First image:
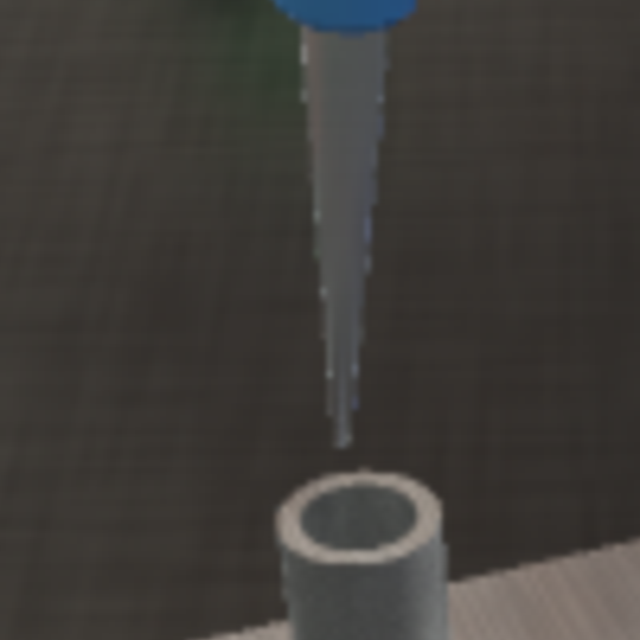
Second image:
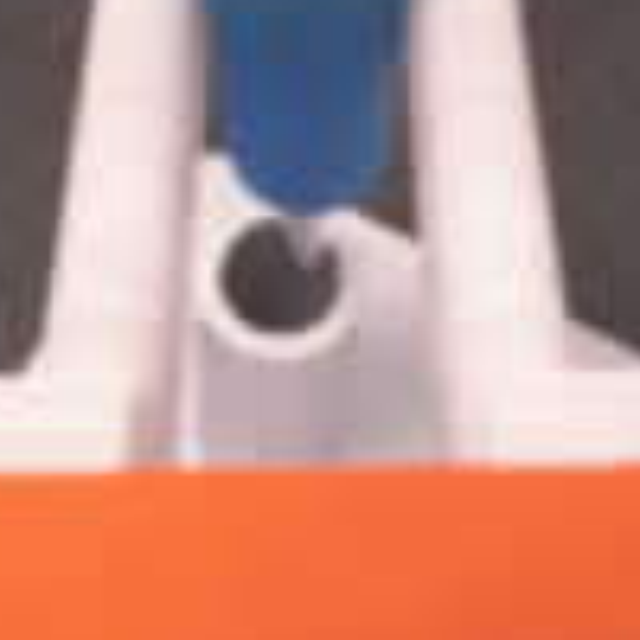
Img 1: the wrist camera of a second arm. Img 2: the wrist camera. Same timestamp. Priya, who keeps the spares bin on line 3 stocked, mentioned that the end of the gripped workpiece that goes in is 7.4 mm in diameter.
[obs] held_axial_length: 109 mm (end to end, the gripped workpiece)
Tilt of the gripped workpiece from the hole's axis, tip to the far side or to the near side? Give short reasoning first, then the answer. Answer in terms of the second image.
If it were straight, the gripped workpiece would be seen about 18° from end-on
It's seen about 12° from end-on
Its top leans 18 - 12 = 6° to the near side, so its tip points to the far side
So: far side
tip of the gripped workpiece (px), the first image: [341, 444]
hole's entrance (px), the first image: [359, 517]
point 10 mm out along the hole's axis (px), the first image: [349, 421]
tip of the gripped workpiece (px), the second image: [307, 260]
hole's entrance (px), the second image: [281, 276]
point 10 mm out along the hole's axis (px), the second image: [284, 239]
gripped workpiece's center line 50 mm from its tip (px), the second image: [307, 99]
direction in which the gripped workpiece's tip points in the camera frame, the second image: [-0.07, 0.30, 0.95]
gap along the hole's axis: 6.5 mm
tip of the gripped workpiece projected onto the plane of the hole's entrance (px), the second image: [305, 283]
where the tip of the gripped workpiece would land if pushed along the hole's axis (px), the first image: [348, 505]

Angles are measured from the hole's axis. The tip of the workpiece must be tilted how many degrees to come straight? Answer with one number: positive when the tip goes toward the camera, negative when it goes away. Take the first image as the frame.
-2°

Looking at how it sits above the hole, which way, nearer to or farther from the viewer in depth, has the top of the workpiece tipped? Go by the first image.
Away from the viewer
